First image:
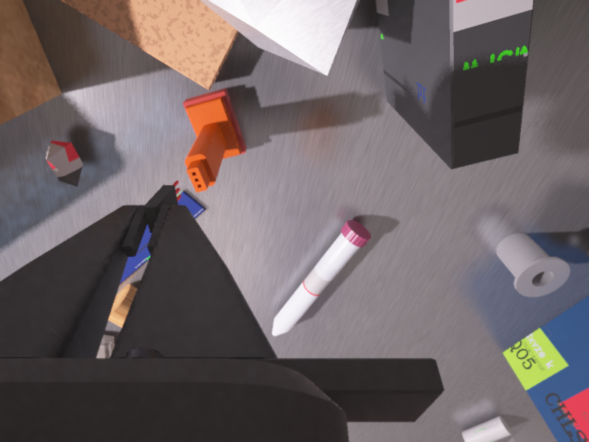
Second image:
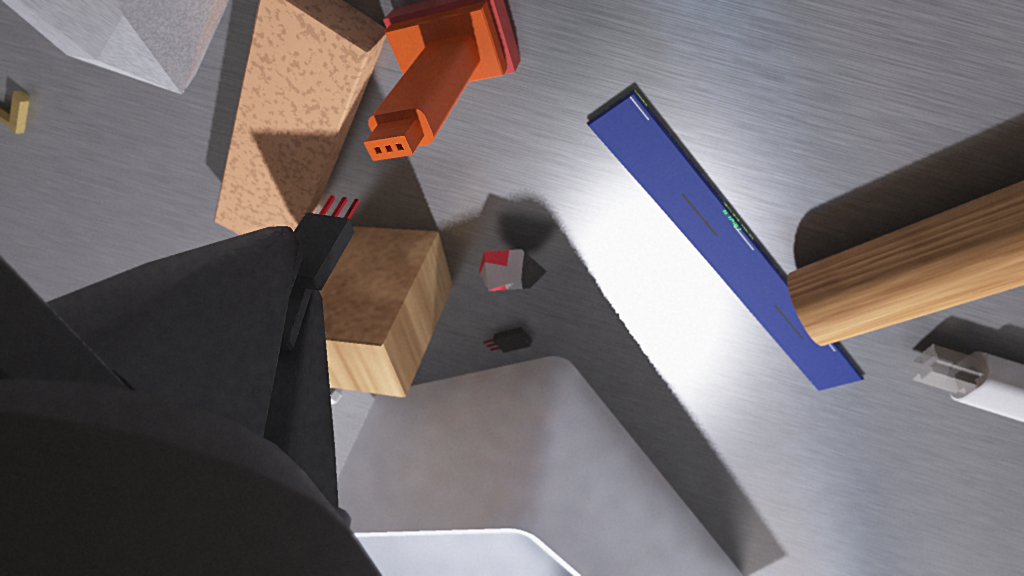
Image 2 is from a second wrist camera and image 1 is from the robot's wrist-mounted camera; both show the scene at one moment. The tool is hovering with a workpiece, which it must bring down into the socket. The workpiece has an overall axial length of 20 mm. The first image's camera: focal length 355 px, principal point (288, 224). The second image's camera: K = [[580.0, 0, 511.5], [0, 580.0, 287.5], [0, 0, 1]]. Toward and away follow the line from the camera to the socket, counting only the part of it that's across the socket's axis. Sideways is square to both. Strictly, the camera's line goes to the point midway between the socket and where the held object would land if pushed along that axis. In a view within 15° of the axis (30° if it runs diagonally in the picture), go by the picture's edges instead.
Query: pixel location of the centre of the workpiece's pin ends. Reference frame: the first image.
(178, 188)
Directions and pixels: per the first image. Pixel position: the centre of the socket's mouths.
(196, 180)
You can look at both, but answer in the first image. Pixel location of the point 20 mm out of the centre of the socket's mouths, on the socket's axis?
(185, 209)
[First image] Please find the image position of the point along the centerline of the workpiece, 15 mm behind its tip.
(160, 211)
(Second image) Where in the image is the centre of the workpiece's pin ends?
(345, 198)
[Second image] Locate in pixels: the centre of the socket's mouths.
(388, 148)
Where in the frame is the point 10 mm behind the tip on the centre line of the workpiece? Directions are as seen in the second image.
(321, 237)
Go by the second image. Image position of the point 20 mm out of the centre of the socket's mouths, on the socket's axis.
(346, 209)
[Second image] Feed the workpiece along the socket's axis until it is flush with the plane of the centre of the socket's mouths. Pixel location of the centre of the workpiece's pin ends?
(373, 158)
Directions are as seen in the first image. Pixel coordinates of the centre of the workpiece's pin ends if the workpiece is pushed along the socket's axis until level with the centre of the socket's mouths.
(187, 170)
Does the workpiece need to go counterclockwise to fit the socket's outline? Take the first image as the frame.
Yes
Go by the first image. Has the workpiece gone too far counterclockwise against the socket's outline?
No
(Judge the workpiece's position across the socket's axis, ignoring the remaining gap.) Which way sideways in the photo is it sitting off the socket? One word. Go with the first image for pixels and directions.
left
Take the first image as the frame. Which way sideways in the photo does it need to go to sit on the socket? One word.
right
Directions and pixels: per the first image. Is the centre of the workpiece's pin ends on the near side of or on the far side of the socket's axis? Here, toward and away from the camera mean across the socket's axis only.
Near side
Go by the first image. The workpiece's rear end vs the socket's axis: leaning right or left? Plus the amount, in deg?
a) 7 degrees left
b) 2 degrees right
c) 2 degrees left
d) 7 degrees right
a
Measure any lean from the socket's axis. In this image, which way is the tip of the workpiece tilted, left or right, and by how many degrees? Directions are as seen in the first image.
Right, 7 degrees
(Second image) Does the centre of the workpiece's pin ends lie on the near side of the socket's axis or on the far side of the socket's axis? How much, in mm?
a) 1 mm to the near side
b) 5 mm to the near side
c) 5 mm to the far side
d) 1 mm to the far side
c
